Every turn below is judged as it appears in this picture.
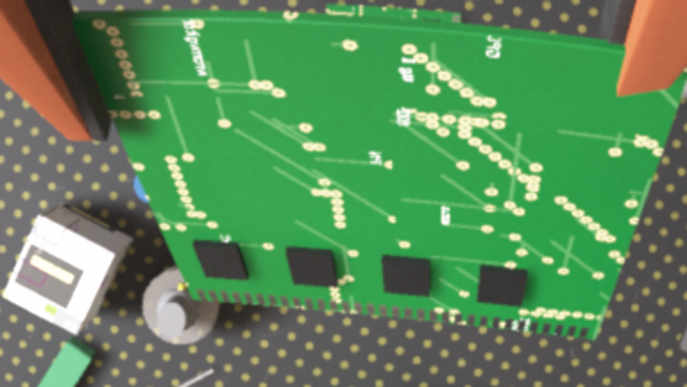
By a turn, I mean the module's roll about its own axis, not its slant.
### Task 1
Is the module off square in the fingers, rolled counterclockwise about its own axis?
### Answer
No
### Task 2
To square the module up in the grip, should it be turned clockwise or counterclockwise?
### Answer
Counterclockwise
